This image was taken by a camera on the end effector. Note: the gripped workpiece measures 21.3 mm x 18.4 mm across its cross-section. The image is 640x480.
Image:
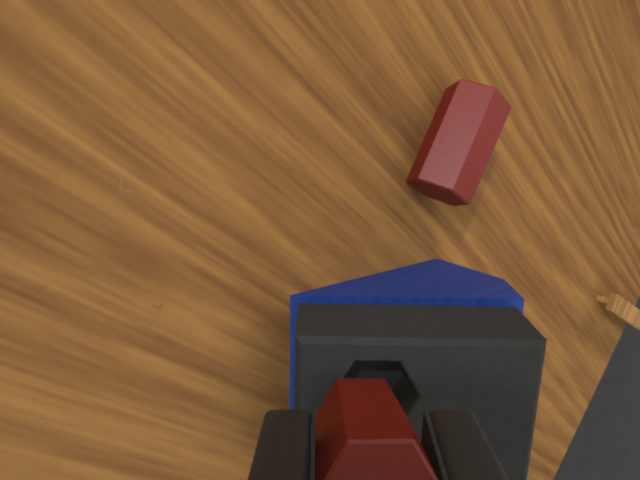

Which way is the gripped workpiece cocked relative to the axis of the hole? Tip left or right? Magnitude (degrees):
left, 3°
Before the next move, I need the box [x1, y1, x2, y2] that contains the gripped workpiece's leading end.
[318, 380, 402, 457]
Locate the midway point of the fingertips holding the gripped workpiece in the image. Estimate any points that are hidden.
(368, 444)
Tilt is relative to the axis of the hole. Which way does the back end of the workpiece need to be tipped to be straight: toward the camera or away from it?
The back end needs to be tipped away from the camera.
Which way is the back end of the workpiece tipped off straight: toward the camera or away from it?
The back end is tipped toward the camera.
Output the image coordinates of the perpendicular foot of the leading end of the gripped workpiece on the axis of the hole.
(381, 427)
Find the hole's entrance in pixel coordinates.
(375, 395)
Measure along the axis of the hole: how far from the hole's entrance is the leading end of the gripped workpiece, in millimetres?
13 mm
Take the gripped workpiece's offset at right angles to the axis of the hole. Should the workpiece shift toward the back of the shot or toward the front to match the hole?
Toward the back
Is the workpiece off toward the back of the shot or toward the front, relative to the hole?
Toward the front
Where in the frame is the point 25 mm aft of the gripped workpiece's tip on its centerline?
(374, 472)
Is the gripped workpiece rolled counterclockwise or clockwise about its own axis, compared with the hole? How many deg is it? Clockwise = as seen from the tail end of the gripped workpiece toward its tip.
counterclockwise, 1°
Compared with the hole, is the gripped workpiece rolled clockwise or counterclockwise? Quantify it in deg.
counterclockwise, 1°
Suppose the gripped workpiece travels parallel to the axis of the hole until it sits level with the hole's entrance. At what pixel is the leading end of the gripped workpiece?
(356, 388)
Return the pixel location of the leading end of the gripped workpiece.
(360, 418)
